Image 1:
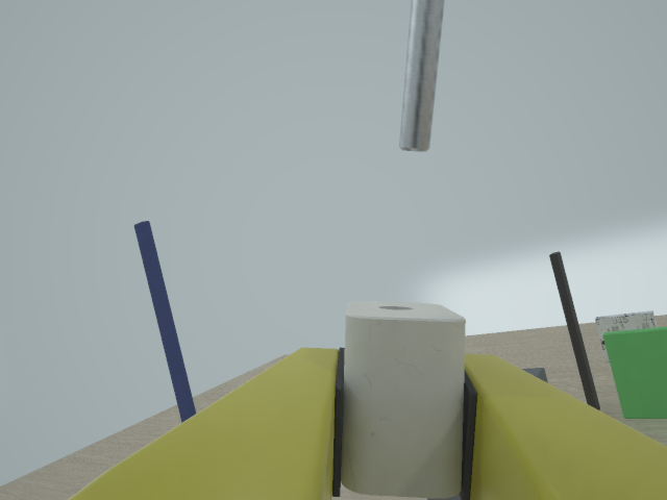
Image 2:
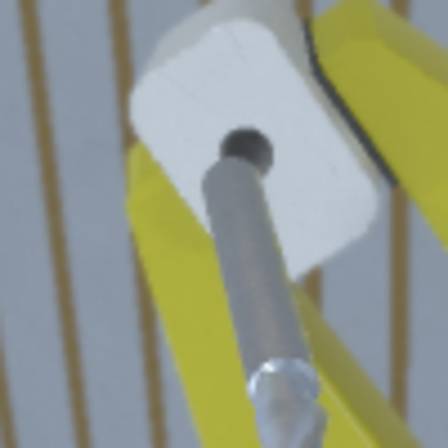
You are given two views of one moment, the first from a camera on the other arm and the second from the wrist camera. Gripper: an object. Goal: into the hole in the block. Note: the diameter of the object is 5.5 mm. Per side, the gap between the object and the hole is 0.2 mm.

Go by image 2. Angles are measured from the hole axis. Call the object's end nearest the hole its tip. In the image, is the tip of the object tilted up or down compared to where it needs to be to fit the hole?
up
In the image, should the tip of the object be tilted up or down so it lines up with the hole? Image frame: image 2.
down
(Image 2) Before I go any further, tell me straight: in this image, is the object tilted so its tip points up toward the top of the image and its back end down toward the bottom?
Yes
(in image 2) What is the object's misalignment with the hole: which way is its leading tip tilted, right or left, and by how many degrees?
Left, 10 degrees
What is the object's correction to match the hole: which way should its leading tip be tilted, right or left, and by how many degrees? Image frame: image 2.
Right, 10 degrees
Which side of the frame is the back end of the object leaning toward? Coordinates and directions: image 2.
Right
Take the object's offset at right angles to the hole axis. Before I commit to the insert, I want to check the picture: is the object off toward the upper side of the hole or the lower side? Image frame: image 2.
It's off toward the upper side in the picture.
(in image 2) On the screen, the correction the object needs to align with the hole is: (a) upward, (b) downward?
(b) downward
